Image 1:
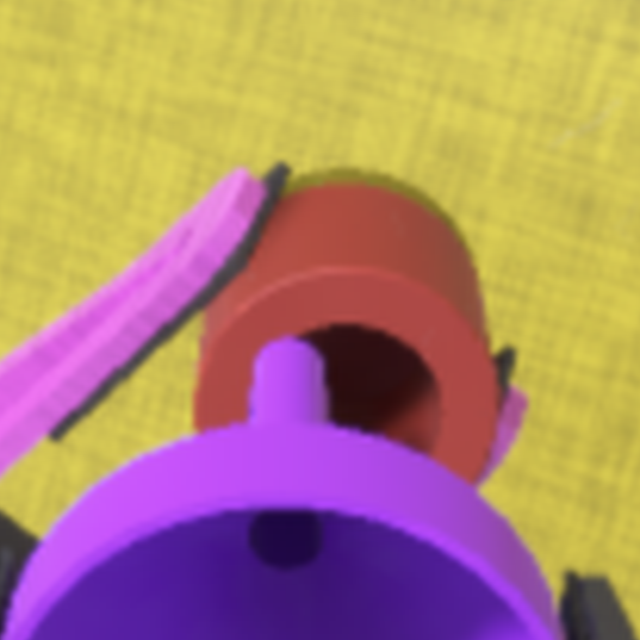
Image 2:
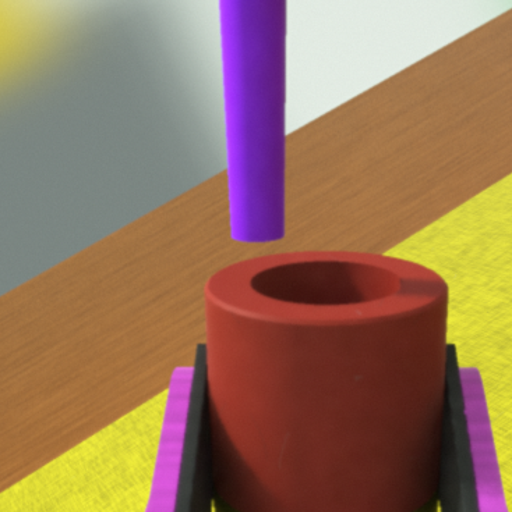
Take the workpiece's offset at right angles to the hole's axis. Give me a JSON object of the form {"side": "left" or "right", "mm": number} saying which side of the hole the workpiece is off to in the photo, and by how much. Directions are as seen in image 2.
{"side": "left", "mm": 7.2}
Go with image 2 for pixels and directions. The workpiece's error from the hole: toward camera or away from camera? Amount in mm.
Away from camera, 1.5 mm.
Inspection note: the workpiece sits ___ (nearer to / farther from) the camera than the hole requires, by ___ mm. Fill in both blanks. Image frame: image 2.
Farther from, 1.5 mm
